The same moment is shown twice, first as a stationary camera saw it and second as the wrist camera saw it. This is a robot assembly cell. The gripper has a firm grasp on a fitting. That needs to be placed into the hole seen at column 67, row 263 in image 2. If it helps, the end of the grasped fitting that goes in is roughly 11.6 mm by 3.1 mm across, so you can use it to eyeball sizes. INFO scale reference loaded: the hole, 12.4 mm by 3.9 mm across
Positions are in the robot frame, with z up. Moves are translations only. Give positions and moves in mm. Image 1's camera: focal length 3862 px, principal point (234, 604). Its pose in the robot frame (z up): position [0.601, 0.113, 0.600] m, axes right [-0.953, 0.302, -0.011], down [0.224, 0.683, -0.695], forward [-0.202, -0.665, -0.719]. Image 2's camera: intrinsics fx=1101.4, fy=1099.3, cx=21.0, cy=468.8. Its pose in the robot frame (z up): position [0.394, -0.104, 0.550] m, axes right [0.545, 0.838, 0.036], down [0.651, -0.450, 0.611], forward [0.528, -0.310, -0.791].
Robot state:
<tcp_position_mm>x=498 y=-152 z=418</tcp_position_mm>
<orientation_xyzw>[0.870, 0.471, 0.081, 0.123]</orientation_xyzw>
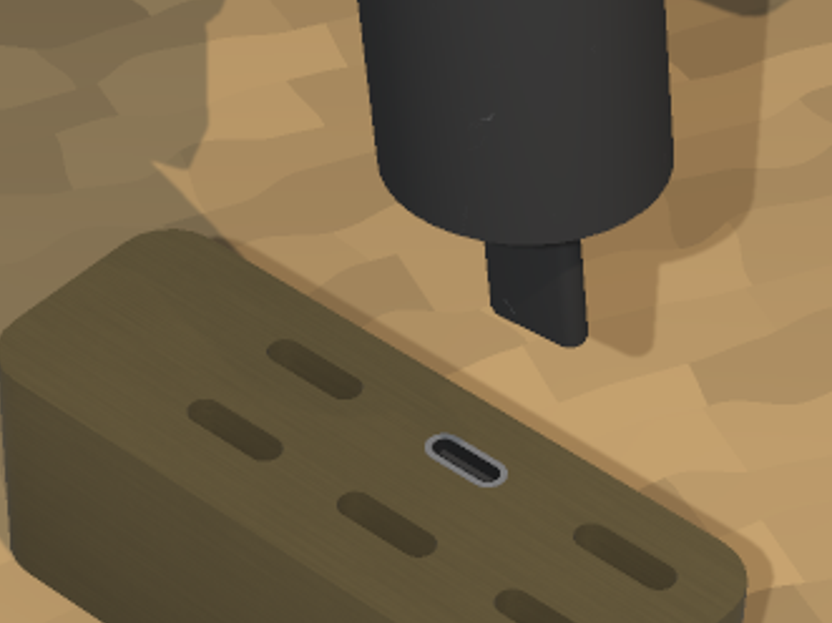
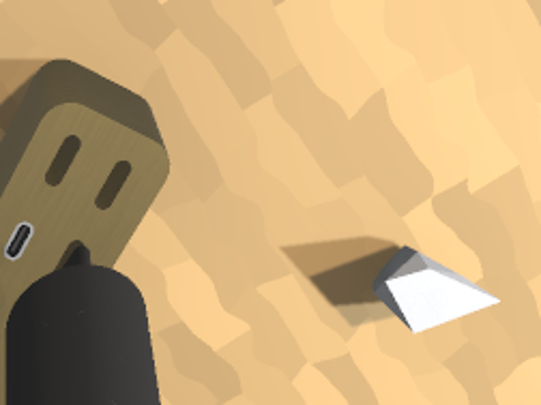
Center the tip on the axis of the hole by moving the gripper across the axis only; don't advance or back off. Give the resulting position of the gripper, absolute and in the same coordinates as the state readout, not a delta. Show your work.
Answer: Now at x=498 y=-152 z=418
Move by x=13 y=-6 z=0
x: 498 + 13 = 511
y: -152 - 6 = -158
z: 418 + 0 = 418
Final answer: x=511 y=-158 z=418
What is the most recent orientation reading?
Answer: [0.870, 0.471, 0.081, 0.123]
